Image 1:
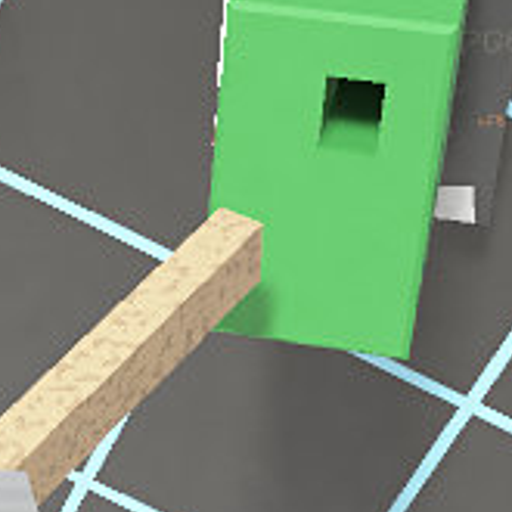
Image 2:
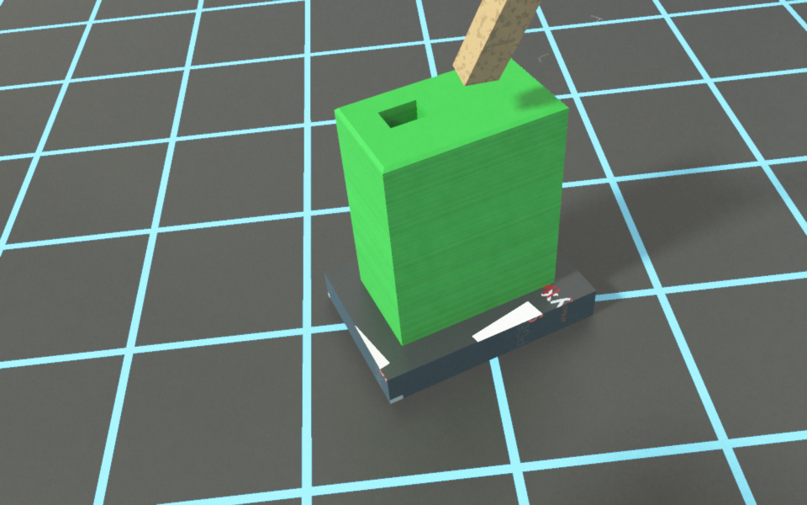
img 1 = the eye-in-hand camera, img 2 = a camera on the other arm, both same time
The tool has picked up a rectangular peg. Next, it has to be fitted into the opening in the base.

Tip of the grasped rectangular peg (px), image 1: (240, 243)
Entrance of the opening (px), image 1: (351, 116)
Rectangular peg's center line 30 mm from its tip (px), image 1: (71, 410)
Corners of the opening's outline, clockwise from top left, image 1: (326, 75), (386, 83), (376, 157), (317, 149)
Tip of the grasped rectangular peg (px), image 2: (475, 72)
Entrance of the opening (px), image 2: (403, 113)
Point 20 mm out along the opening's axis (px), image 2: (395, 19)
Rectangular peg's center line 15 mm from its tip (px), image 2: (506, 11)
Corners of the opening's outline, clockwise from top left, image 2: (377, 112), (416, 99), (430, 115), (390, 128)
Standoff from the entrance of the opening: 10.2 mm
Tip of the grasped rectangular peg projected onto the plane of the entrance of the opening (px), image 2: (476, 119)
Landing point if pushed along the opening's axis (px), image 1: (255, 200)
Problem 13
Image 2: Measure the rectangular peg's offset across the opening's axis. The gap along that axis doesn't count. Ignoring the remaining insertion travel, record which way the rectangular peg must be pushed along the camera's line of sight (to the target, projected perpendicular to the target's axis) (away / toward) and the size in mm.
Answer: Away, 3.2 mm
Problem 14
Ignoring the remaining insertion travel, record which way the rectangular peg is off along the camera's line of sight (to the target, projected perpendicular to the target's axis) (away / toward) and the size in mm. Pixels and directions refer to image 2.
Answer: Toward, 3.2 mm
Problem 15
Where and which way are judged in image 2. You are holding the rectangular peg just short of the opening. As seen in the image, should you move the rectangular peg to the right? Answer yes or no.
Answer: No
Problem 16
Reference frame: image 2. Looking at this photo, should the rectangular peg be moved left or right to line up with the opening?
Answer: It should be moved left.
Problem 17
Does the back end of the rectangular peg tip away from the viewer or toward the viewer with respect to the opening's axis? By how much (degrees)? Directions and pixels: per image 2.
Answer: Toward, 16 degrees
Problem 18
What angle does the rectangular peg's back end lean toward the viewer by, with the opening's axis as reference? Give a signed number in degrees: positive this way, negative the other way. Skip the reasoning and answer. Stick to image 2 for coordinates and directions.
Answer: 16
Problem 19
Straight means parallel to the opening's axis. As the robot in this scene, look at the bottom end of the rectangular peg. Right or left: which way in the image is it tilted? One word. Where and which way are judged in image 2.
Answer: left
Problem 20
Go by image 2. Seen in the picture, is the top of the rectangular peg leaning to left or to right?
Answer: right
